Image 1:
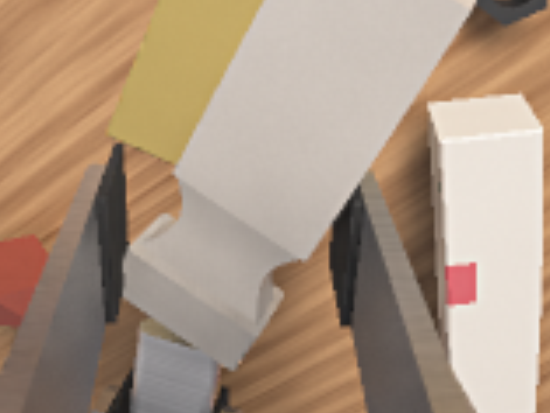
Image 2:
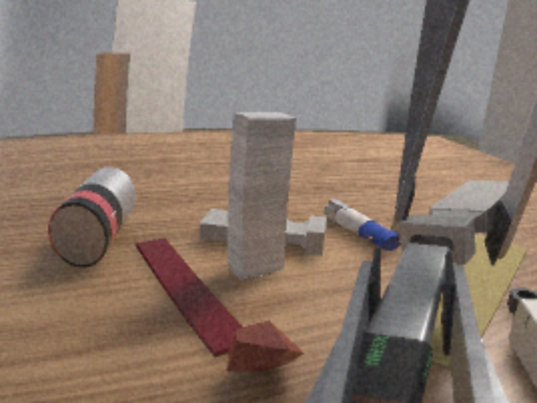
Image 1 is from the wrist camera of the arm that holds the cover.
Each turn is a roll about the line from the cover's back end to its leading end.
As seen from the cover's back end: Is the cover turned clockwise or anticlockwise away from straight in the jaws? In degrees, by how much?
Clockwise, 24°
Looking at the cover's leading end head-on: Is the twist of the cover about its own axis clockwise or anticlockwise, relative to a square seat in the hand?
Anticlockwise
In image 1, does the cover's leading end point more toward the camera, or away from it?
Away
